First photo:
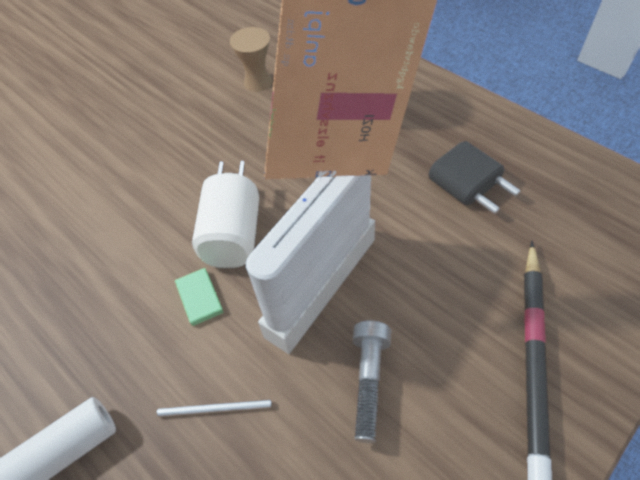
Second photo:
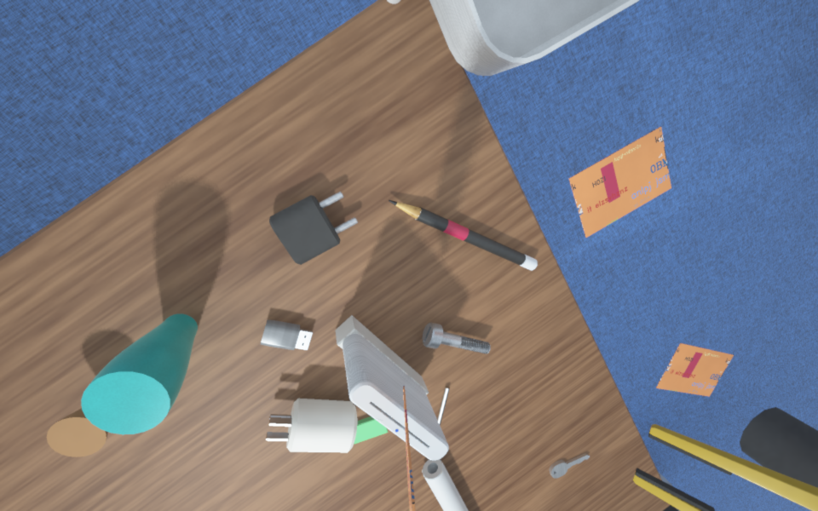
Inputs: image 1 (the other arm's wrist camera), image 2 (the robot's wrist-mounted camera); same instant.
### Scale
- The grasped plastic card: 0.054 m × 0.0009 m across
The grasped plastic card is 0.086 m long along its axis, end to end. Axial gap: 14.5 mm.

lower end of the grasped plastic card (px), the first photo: [327, 176]
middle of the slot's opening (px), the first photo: [311, 203]
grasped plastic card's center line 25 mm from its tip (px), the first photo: [338, 123]
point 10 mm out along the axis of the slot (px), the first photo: [309, 189]
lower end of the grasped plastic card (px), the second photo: [406, 434]
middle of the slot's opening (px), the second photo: [401, 426]
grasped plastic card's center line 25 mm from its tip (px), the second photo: [408, 463]
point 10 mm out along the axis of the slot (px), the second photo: [405, 439]
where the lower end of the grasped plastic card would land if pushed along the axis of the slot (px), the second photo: [400, 414]
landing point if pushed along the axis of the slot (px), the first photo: [329, 198]

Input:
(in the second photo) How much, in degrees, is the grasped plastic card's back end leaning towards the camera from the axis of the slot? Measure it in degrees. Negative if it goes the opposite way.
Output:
+17.6

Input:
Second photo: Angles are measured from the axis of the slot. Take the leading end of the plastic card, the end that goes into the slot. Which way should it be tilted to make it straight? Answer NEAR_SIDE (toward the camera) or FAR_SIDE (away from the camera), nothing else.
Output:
NEAR_SIDE

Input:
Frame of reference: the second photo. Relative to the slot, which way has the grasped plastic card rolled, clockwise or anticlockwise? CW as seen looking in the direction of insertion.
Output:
clockwise

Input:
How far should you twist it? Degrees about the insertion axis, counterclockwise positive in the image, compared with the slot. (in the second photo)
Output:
+40.0

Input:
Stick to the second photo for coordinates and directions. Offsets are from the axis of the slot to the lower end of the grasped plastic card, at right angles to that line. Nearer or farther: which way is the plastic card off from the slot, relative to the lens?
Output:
Nearer

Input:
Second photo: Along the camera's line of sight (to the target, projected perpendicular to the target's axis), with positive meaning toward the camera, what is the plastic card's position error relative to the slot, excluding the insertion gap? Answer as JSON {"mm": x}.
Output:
{"mm": 8.3}
